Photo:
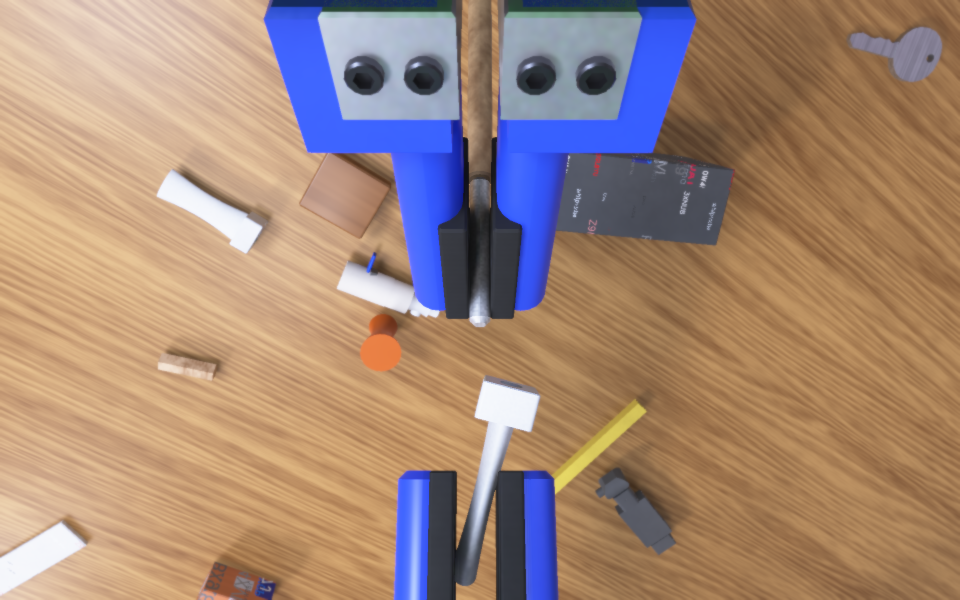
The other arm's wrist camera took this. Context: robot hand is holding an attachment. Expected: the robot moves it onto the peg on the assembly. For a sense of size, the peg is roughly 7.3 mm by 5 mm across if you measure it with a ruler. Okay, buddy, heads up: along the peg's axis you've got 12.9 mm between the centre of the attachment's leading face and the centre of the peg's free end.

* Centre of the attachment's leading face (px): (511, 384)
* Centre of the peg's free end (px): (480, 324)
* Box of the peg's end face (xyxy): [474, 322, 485, 327]
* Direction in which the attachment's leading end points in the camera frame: [0.25, -0.97, 0.03]
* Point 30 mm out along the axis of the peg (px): (480, 455)
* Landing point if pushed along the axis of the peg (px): (510, 332)
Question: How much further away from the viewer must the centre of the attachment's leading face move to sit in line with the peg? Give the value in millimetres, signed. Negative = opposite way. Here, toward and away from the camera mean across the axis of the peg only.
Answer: -9
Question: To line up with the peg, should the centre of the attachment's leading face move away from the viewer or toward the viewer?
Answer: Toward
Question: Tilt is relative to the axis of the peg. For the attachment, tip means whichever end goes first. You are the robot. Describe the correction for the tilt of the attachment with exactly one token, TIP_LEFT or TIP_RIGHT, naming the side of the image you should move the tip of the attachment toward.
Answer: TIP_LEFT
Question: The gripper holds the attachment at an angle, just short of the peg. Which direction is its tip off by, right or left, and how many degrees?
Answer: Right, 15 degrees
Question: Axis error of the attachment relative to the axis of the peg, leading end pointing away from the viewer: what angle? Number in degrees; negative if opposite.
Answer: -14
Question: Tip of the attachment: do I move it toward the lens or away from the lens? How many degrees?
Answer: Away from the lens, 14°
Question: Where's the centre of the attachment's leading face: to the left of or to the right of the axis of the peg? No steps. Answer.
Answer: Right
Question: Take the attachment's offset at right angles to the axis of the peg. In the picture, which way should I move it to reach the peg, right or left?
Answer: left
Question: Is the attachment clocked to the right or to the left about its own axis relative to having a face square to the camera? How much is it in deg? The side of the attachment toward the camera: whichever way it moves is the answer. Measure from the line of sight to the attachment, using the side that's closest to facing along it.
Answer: 3 degrees right
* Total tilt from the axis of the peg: 20 degrees
